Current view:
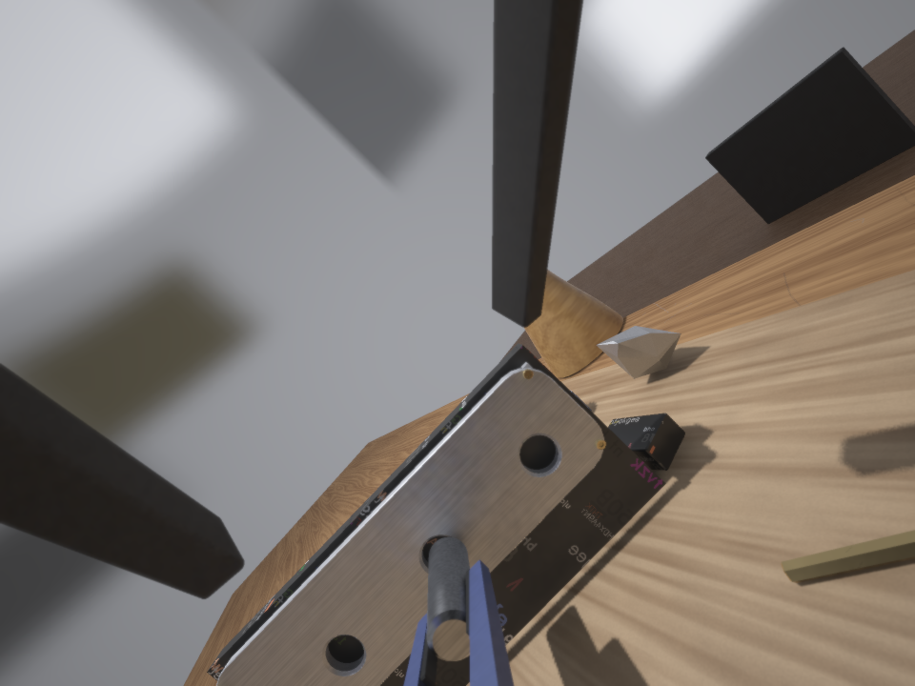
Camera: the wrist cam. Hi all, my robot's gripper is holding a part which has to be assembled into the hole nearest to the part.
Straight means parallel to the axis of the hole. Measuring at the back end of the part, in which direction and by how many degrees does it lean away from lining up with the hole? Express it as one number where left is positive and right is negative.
-2°
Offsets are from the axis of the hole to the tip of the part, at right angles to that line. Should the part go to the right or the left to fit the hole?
It should go to the left.
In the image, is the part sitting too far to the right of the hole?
Yes
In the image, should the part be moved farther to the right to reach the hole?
No
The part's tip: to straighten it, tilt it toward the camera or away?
Toward, by 2°.
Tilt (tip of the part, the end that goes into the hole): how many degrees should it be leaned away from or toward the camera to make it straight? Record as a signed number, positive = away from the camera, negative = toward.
-2°
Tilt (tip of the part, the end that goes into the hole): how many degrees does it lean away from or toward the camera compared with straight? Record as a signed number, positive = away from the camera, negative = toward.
2°
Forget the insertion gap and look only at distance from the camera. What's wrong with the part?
Too close to the camera.
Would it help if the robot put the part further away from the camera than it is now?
Yes
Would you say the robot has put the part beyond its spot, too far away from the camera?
No
